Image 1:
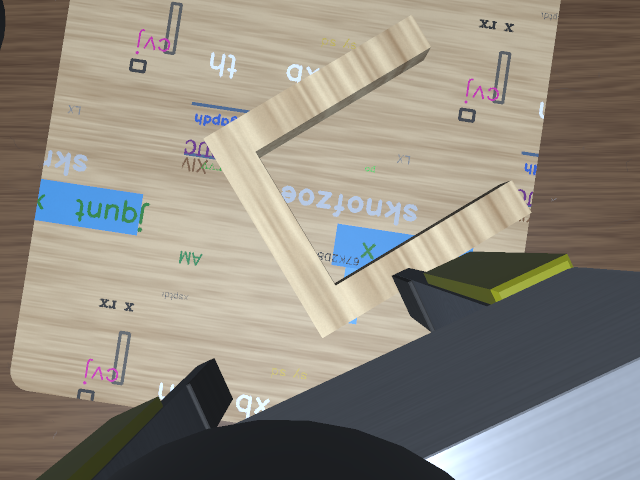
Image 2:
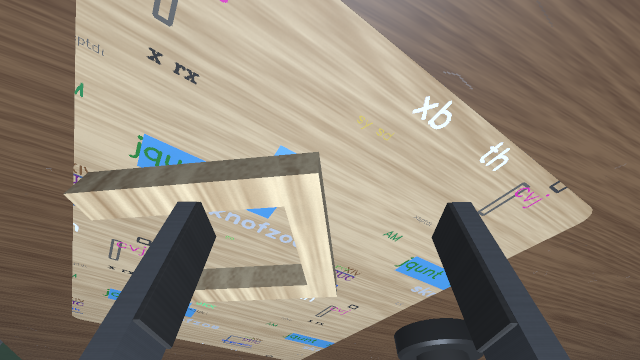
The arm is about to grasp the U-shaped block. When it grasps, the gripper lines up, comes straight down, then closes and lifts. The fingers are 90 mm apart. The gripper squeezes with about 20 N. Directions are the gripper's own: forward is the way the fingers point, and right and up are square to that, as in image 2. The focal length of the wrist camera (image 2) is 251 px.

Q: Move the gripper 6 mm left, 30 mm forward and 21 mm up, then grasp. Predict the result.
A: The fingers miss it, and close on air.

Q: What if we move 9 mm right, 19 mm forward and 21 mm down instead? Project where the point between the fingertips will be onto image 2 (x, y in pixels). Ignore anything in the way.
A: (342, 219)

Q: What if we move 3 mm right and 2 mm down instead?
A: (332, 223)
